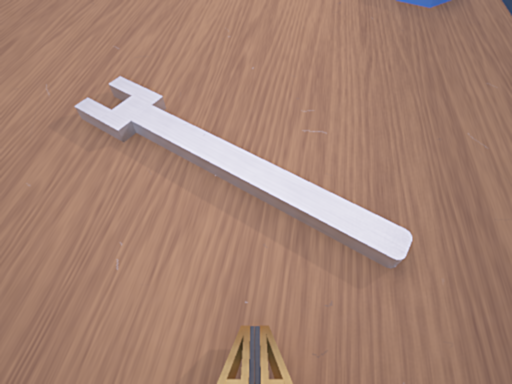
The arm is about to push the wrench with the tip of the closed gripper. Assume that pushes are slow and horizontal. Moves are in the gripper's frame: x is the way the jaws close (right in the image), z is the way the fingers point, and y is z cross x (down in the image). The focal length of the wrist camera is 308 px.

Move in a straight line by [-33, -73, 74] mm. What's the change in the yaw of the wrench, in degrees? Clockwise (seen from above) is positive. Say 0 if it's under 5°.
0
